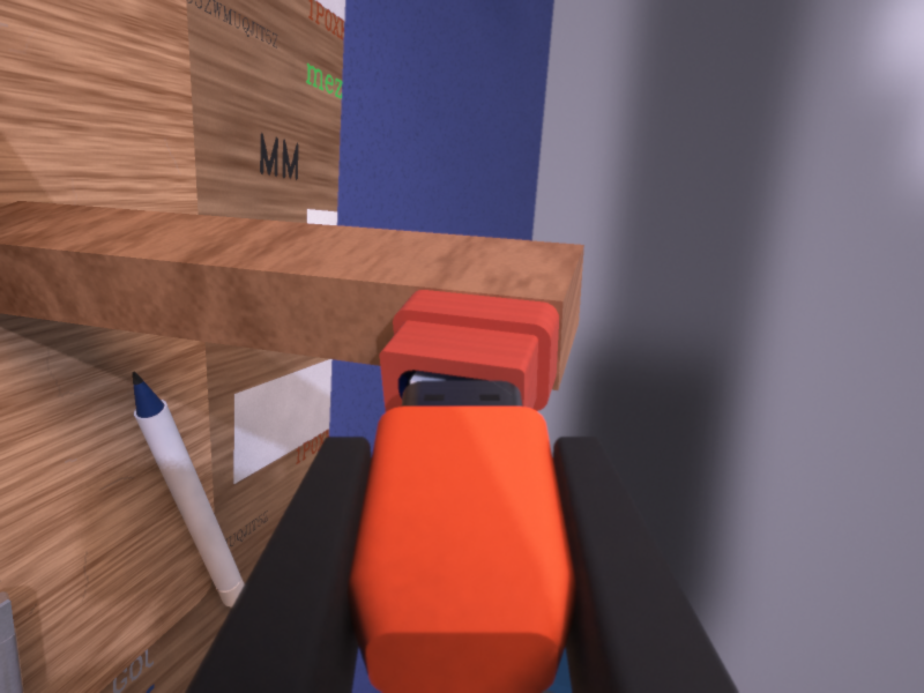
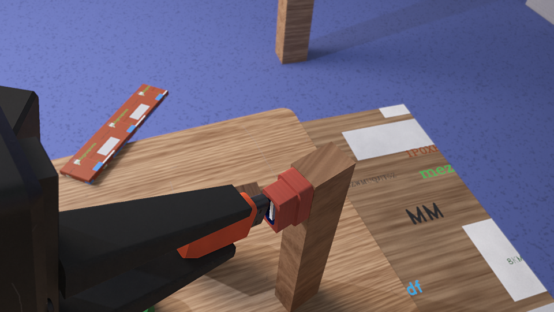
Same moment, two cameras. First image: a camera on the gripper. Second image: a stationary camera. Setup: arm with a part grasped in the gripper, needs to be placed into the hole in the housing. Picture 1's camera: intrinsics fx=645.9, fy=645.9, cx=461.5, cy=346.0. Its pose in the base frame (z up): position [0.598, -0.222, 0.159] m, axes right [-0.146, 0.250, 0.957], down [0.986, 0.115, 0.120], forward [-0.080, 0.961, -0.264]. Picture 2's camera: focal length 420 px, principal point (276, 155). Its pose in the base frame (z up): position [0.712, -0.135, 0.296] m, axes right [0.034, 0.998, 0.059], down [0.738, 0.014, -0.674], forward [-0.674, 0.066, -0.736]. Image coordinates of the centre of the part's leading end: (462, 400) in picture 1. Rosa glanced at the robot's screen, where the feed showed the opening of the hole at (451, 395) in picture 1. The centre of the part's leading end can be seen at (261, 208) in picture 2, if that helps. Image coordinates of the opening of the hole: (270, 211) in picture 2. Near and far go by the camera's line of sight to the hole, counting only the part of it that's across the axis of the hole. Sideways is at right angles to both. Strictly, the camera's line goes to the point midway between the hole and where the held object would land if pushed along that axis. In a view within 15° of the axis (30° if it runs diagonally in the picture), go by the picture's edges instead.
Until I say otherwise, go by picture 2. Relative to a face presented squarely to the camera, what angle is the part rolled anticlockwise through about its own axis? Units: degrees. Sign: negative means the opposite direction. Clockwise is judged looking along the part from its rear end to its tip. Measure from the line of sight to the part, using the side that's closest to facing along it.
32
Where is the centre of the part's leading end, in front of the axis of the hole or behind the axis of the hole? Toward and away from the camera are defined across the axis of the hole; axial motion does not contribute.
In front
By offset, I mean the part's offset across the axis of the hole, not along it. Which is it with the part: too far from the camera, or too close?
Too close to the camera, 2 mm.
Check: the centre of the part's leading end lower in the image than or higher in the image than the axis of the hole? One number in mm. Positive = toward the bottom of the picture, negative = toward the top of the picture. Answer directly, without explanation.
-3
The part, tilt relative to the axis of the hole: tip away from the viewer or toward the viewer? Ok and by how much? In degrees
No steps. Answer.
Away, 15°
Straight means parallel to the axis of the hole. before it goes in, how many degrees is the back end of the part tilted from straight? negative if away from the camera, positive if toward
+15°
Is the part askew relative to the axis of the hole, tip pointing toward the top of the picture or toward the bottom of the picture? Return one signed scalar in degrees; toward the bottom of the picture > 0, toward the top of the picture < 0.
8
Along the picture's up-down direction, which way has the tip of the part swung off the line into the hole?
Downward
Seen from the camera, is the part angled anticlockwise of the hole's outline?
No
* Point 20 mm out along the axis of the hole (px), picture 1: (404, 479)
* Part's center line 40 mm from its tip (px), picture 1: (462, 646)
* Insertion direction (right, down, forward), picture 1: [0.29, -0.48, 0.83]
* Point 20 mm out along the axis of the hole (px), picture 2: (234, 232)
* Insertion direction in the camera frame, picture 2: [0.79, -0.42, 0.45]
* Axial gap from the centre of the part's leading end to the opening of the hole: 4 mm
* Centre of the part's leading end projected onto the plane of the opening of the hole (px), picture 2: (267, 204)
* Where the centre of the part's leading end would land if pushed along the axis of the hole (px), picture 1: (469, 386)
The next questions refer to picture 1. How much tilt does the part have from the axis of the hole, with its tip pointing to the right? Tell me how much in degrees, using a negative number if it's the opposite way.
-15
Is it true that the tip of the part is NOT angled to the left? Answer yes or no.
no
